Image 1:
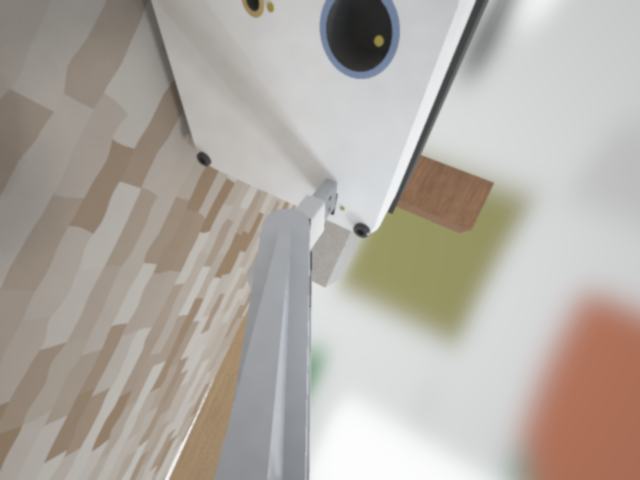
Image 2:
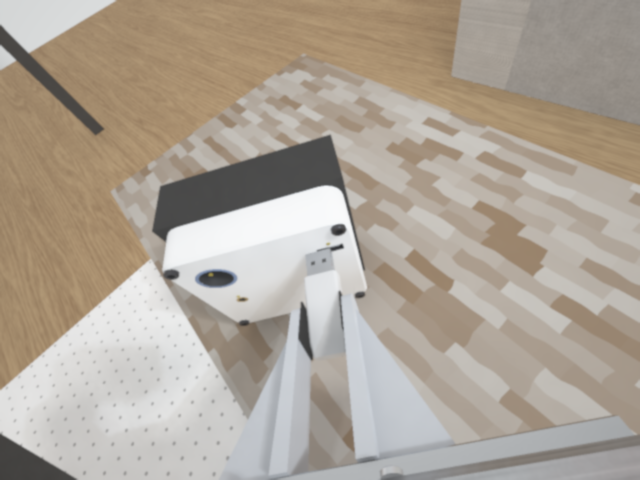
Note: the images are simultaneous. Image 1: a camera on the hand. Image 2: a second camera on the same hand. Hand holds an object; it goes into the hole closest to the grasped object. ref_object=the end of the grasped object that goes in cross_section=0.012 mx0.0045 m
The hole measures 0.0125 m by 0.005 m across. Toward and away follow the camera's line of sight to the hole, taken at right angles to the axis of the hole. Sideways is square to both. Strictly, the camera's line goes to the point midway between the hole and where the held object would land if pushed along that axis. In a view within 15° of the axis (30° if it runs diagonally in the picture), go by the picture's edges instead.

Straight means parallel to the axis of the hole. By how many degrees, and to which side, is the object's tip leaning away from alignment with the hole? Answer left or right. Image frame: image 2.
3 degrees, right

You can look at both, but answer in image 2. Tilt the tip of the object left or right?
Left

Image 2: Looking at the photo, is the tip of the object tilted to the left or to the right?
To the right.

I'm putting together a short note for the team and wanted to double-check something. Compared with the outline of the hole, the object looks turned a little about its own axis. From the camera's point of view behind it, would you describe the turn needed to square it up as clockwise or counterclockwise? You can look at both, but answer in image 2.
Clockwise

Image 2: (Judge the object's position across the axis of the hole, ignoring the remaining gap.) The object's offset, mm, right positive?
-5.8 mm

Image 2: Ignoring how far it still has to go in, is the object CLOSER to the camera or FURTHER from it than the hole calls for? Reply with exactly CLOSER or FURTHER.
FURTHER

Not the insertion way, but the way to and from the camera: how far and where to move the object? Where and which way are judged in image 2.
0.7 mm closer to the camera
